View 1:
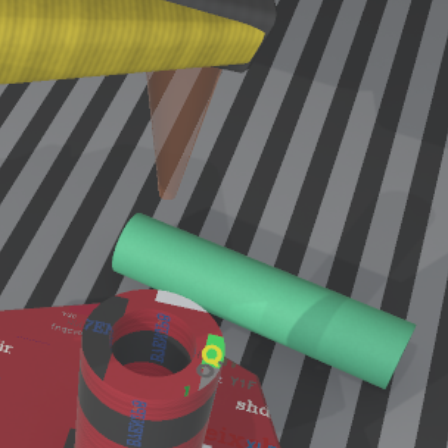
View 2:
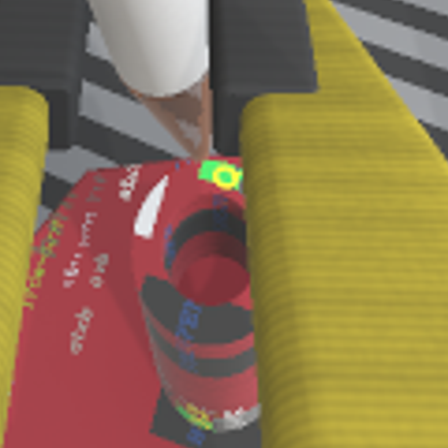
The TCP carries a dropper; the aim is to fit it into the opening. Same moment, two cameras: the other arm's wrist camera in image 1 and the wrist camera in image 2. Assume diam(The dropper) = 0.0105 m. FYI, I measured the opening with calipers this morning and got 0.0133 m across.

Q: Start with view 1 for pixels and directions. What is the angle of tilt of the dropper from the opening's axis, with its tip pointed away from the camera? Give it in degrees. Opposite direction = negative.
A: -6
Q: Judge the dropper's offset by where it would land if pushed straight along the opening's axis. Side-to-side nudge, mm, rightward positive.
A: 0.9 mm
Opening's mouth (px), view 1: (152, 342)
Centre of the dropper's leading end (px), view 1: (167, 195)
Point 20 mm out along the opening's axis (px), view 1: (166, 252)
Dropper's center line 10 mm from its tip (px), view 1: (175, 129)
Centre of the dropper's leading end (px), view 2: (200, 153)
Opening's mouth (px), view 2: (210, 246)
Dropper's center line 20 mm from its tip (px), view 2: (171, 65)
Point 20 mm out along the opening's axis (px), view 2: (204, 184)
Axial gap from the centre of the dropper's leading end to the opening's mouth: 30.8 mm
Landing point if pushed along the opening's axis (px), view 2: (210, 254)
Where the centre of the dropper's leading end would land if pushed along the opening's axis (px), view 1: (146, 341)
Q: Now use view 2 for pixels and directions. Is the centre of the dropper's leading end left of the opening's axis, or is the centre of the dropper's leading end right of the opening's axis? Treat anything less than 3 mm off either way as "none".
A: none
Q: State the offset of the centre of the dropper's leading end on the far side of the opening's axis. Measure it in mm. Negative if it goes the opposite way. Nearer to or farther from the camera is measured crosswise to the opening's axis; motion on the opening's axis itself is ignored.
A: -0.9
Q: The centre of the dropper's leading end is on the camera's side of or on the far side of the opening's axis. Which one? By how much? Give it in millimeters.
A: 0.9 mm to the camera's side
